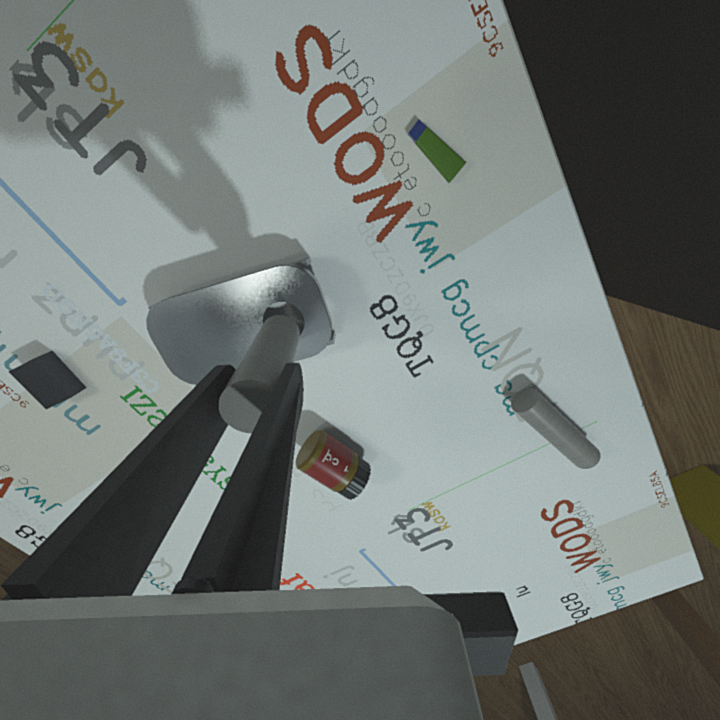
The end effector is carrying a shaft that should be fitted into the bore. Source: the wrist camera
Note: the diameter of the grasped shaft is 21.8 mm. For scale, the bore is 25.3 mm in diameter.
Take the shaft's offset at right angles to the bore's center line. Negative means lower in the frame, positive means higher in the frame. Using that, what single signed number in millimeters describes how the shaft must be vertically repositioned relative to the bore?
+3.3 mm
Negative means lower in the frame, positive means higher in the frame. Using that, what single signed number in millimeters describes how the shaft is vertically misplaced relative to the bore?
-3.3 mm
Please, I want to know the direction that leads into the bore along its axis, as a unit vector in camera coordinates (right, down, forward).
[-0.02, -0.39, 0.92]
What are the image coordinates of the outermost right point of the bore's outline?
[304, 322]
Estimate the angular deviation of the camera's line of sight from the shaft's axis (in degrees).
20°
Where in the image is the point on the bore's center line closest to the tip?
[279, 327]
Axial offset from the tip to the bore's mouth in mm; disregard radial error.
10.0 mm
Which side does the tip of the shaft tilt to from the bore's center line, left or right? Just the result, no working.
left
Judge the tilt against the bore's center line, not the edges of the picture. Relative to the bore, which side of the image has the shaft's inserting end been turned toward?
Left
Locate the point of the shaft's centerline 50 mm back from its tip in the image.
[266, 370]
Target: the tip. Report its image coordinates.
[280, 332]
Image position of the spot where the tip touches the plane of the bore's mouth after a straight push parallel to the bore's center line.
[284, 327]
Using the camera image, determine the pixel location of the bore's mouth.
[283, 322]
